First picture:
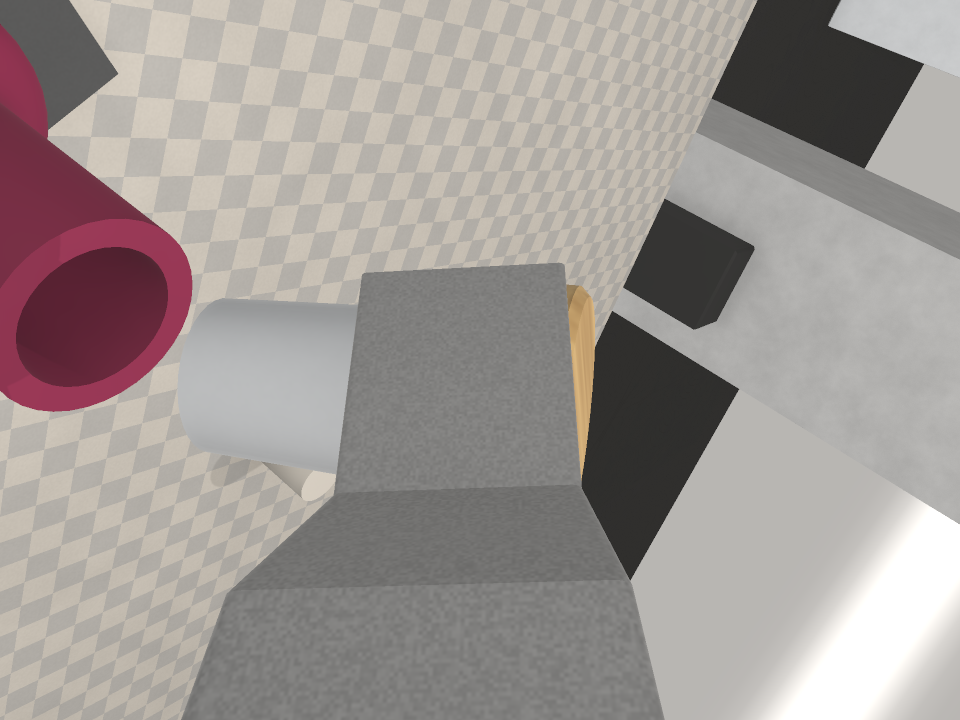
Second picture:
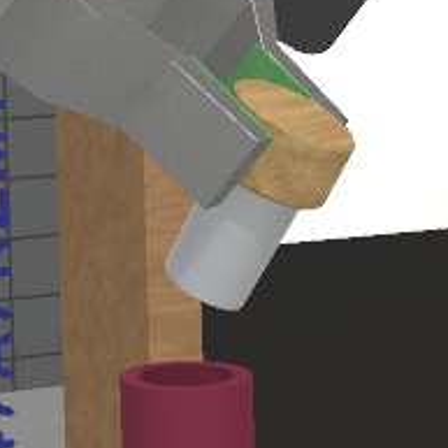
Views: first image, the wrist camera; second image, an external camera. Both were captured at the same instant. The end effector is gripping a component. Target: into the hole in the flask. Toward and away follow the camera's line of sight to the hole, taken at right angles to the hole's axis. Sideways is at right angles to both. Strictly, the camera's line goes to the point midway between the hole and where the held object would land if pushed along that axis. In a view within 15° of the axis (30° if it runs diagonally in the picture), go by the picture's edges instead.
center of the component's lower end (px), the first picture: [221, 375]
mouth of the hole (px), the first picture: [97, 318]
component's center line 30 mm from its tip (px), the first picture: [489, 404]
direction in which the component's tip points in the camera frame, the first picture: [-0.97, -0.10, 0.22]
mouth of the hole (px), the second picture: [185, 375]
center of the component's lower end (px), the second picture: [203, 284]
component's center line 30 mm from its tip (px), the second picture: [274, 152]
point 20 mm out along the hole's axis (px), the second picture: [183, 272]
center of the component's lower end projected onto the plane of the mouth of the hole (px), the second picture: [206, 377]
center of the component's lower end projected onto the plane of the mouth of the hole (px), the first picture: [127, 294]
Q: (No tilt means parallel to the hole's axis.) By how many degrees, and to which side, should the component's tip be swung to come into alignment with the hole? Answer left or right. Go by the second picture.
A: 28 degrees, right
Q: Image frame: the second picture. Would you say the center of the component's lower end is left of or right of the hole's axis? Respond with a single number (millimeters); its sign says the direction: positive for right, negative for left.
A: 4
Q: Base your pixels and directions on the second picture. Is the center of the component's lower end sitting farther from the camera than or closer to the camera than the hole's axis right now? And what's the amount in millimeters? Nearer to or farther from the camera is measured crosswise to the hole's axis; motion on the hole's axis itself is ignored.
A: closer, 2 mm
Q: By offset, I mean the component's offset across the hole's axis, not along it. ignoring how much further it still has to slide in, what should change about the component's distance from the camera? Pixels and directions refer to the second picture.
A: make it farther
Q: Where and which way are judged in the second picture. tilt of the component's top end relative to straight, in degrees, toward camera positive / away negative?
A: +13°
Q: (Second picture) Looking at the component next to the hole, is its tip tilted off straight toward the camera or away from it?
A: Its tip is tilted off away from the camera.
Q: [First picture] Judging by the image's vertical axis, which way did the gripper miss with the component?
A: Up
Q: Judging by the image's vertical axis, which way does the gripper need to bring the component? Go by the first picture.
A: Down
